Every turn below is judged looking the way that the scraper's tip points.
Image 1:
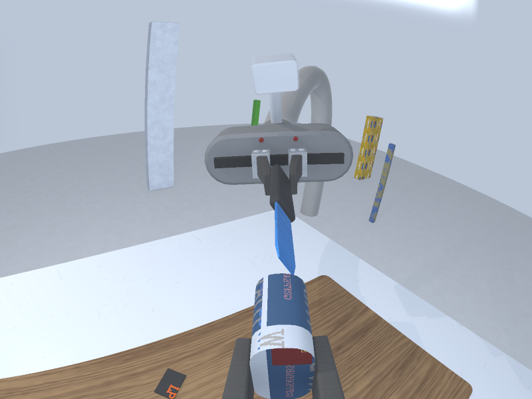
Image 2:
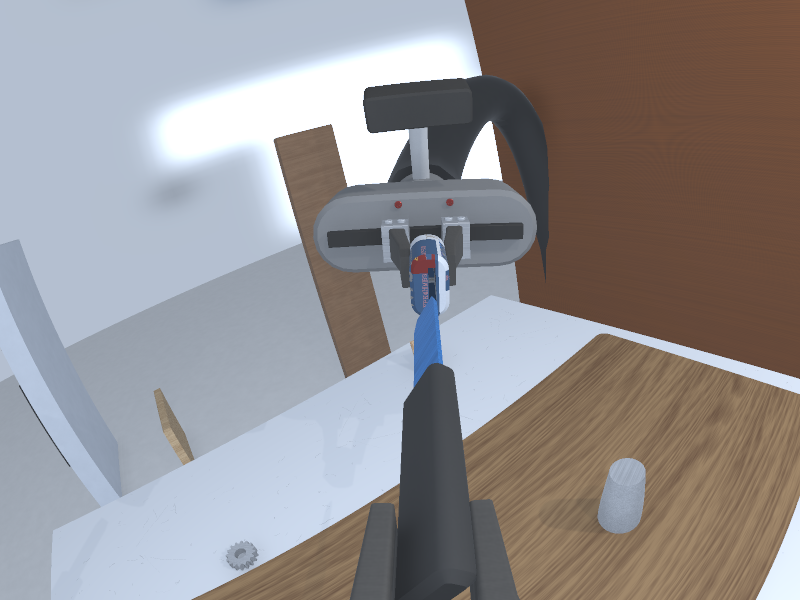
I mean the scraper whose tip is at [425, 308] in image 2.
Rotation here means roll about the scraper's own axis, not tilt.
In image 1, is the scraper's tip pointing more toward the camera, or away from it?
Toward
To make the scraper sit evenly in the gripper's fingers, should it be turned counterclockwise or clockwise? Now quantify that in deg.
Counterclockwise, 31 deg
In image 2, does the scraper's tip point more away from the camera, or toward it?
Away
